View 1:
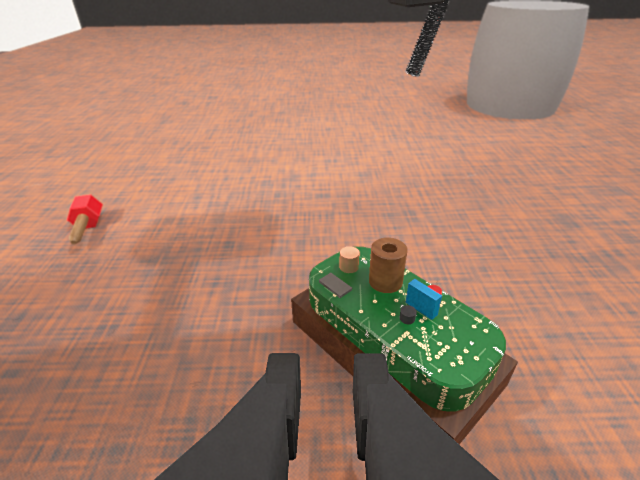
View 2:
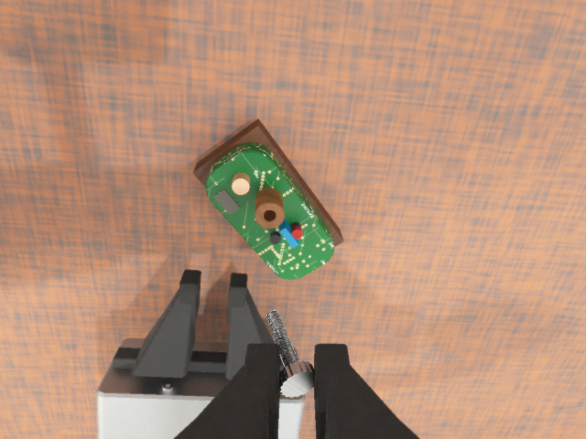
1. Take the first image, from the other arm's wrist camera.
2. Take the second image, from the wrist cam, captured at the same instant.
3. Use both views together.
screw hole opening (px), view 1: (389, 247)
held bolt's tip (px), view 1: (412, 73)
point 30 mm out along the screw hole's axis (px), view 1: (398, 165)
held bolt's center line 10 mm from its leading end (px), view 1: (429, 30)
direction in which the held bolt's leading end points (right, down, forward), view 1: [-0.26, 0.74, 0.62]
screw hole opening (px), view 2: (269, 216)
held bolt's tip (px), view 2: (272, 314)
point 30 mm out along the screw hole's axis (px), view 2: (270, 256)
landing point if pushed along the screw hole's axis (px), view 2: (269, 222)
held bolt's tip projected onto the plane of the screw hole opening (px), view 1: (391, 252)
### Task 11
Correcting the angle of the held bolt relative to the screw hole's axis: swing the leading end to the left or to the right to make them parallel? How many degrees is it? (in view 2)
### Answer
right, 15°
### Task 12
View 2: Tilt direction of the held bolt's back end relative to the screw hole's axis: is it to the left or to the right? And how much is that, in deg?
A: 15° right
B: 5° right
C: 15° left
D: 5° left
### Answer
A
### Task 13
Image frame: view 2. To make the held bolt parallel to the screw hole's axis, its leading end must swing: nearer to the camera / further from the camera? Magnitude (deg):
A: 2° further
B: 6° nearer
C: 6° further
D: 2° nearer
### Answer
C
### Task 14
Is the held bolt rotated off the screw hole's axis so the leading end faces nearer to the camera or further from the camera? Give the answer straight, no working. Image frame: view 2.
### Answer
nearer
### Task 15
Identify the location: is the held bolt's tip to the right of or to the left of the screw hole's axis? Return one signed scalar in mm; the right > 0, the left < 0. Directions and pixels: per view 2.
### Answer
0
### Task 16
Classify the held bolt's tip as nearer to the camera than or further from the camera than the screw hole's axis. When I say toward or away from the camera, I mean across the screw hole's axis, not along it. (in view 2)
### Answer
further
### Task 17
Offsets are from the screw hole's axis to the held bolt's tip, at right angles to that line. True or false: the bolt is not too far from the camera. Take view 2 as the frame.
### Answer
False
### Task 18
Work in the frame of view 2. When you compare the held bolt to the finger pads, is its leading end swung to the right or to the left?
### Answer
left
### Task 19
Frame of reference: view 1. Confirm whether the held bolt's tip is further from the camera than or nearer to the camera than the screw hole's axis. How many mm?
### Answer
nearer, 3 mm
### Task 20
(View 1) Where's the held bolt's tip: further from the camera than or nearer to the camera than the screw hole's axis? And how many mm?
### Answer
nearer, 3 mm
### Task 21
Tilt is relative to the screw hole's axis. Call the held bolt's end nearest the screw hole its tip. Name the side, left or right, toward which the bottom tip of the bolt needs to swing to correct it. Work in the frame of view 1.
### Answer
right
